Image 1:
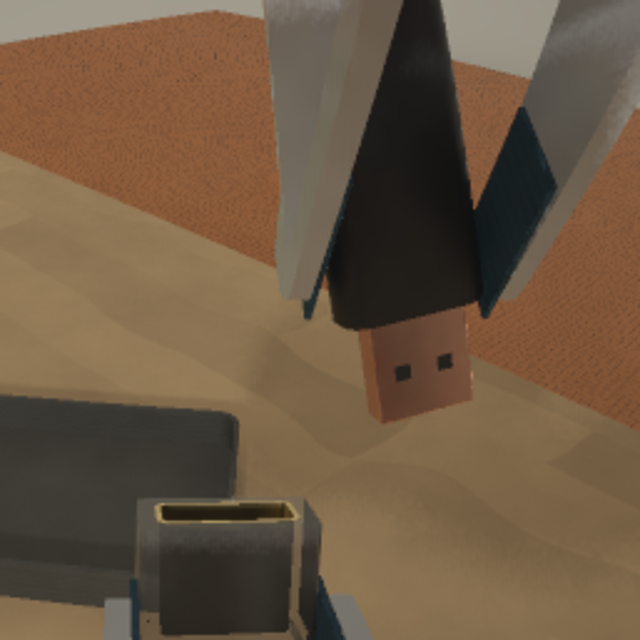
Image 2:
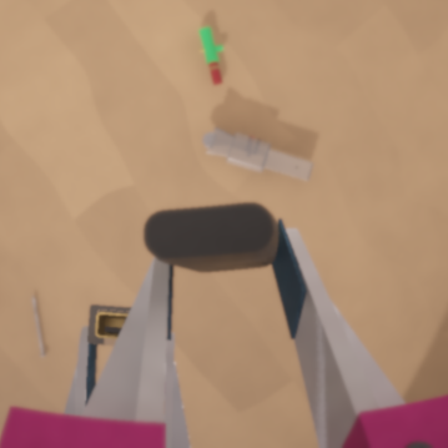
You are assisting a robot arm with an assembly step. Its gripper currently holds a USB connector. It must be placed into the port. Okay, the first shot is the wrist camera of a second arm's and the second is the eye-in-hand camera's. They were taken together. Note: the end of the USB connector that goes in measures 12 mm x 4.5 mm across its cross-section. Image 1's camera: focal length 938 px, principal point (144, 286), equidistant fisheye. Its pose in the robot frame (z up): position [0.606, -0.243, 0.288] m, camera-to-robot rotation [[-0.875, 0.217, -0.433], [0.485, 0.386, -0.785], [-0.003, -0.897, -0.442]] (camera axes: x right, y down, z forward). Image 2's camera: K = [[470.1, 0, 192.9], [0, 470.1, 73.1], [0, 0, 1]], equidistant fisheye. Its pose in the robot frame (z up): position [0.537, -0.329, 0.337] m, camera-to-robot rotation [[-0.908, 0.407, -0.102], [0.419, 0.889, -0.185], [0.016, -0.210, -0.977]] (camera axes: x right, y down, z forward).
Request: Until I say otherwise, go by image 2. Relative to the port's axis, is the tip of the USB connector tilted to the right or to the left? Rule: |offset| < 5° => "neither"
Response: Right
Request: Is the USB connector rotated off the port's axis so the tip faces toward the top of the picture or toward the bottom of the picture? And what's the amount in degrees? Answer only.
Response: Up, 7.3°
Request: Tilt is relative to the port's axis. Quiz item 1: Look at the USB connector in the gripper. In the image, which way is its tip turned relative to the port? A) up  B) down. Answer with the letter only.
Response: A
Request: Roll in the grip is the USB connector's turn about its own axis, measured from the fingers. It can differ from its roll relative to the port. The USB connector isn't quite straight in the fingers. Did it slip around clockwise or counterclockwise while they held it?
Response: It slipped around counterclockwise, 4.9 degrees.
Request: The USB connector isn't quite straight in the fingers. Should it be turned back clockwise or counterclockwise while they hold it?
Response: It should be turned back clockwise, 4.9 degrees.
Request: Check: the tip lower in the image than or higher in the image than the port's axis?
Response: Higher
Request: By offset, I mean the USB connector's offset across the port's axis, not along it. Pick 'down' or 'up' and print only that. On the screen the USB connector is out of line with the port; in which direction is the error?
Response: up
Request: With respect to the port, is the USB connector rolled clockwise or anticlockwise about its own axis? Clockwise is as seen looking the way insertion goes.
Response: Anticlockwise
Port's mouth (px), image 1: (226, 512)
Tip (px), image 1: (421, 407)
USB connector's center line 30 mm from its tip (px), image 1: (387, 154)
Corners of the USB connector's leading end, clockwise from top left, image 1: (368, 413), (458, 389), (474, 400), (381, 426)
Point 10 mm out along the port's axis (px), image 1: (229, 412)
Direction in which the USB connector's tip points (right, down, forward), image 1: [0.20, 0.96, 0.21]
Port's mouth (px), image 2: (124, 326)
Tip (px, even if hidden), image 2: (236, 257)
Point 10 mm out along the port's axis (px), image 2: (120, 324)
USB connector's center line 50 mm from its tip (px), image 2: (208, 232)
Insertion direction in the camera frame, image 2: [-0.05, 0.56, 0.83]
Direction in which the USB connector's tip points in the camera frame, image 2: [0.16, 0.44, 0.88]
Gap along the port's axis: 6.6 mm
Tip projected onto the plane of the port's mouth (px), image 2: (232, 263)
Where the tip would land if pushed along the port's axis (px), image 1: (418, 461)
